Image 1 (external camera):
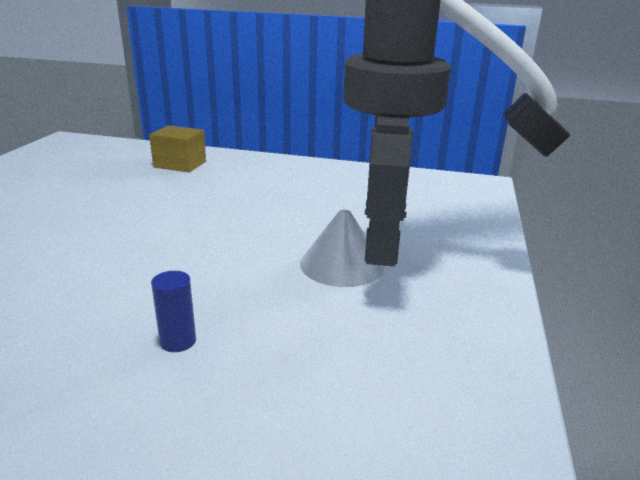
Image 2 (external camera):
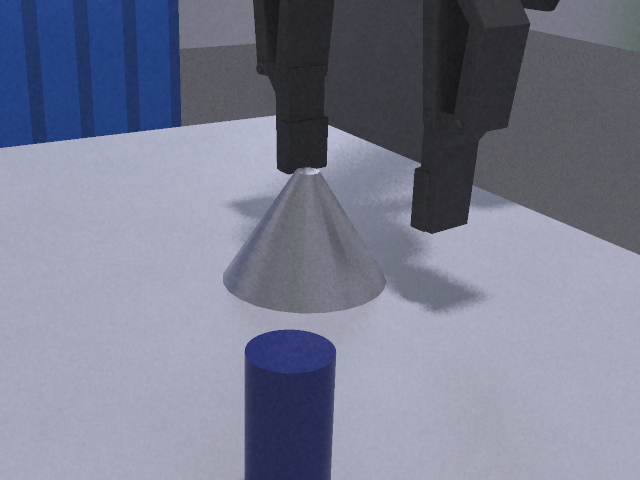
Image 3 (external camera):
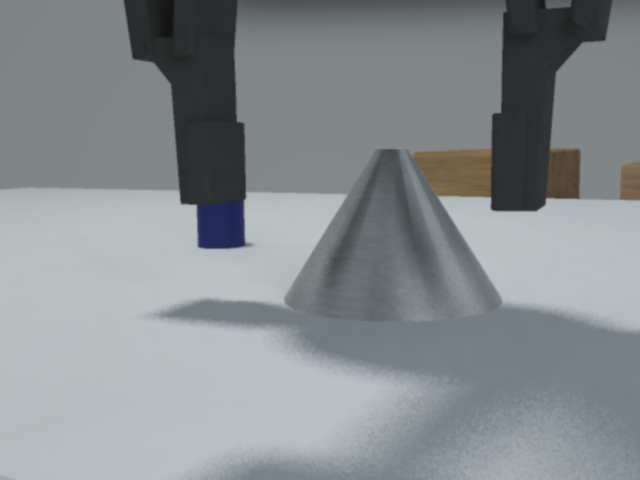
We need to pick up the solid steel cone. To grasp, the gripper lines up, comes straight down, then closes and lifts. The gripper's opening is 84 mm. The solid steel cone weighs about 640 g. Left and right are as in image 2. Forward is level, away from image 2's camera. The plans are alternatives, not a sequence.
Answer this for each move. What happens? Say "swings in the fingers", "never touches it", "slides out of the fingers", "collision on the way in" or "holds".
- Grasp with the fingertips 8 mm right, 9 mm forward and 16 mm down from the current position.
never touches it
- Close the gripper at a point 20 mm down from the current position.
slides out of the fingers
